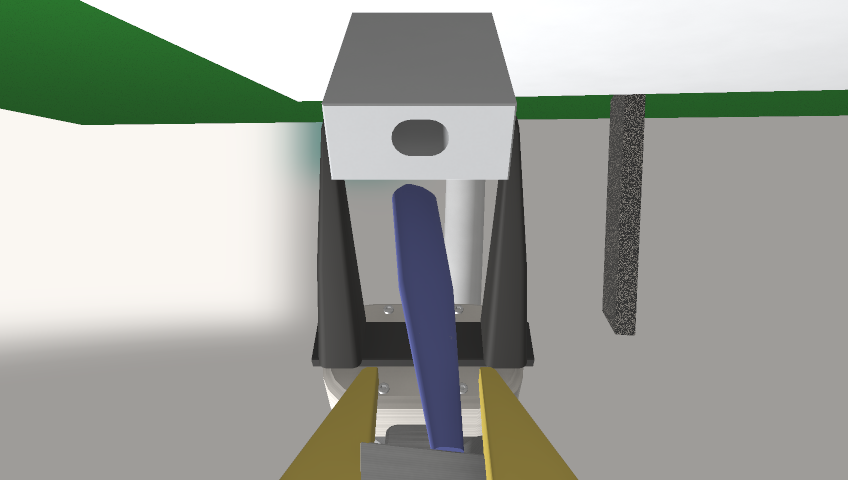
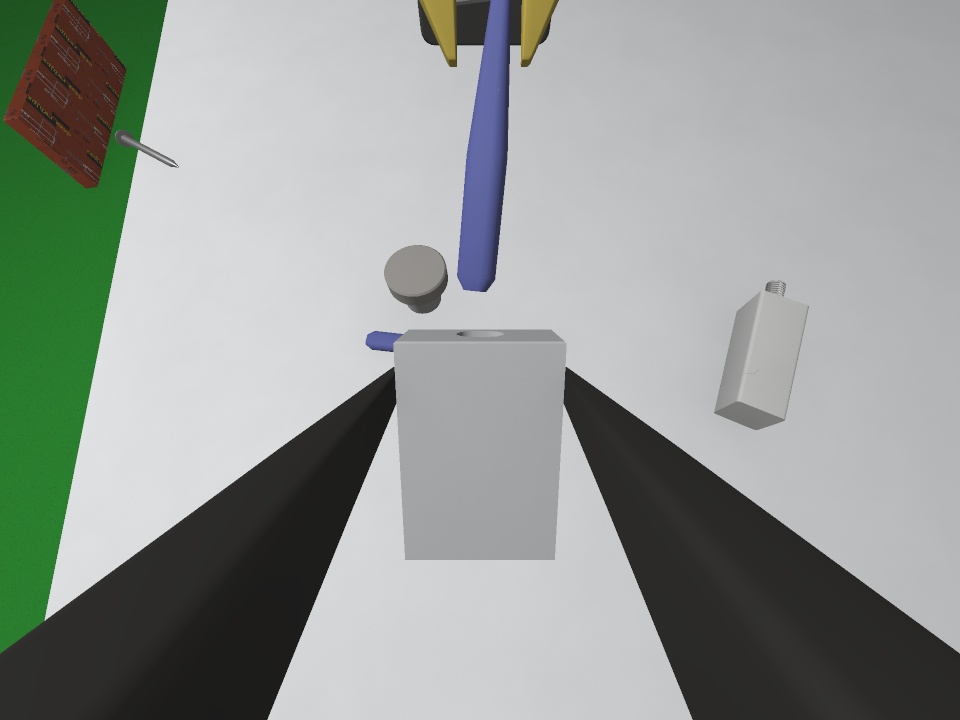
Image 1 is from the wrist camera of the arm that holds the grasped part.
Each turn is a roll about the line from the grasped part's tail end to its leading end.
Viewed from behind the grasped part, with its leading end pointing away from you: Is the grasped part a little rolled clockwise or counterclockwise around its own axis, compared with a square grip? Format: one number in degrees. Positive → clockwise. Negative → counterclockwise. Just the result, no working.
19

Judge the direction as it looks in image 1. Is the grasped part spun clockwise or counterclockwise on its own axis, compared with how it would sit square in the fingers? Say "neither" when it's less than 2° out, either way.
clockwise

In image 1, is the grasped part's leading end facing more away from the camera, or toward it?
away
